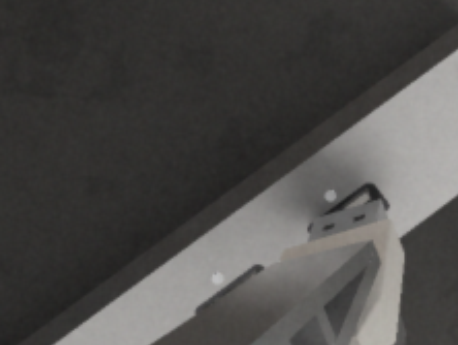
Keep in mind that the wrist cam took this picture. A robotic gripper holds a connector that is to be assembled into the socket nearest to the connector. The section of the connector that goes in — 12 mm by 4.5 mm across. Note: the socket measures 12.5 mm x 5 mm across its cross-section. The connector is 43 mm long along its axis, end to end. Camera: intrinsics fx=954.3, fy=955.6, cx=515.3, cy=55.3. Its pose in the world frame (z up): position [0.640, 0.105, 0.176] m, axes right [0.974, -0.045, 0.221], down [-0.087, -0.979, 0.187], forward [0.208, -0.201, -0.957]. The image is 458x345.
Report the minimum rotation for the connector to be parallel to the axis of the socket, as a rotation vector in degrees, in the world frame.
[-4, 9, 0]
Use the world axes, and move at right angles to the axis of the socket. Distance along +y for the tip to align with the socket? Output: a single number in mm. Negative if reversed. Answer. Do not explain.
-0.6
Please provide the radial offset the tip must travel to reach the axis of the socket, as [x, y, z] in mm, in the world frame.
[-0.4, -0.6, 0.0]
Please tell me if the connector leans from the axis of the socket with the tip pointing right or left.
Right
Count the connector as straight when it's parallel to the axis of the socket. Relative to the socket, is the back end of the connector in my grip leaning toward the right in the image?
No
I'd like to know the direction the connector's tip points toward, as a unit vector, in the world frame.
[0.16, 0.08, -0.98]
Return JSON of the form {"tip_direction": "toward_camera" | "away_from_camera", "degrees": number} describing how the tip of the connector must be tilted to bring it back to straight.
{"tip_direction": "away_from_camera", "degrees": 3.7}
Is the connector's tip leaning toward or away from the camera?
It's leaning toward the camera.
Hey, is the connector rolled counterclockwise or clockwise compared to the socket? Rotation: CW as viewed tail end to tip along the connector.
Clockwise
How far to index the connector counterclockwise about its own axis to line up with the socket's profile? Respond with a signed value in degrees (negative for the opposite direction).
17.5
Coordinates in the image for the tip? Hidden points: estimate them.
(351, 219)
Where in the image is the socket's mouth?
(348, 217)
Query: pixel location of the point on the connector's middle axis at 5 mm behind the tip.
(348, 232)
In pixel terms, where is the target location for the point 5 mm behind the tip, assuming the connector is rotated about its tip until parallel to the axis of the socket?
(353, 230)
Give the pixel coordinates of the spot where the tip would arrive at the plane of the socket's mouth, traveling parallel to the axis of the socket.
(351, 214)
